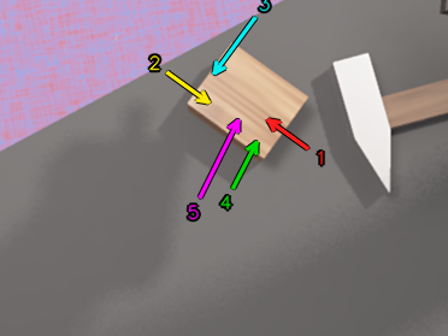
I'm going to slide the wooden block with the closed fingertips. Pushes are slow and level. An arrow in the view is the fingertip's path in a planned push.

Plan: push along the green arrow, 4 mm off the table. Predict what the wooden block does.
It slides, and turns counterclockwise by about 25° (seen from above).
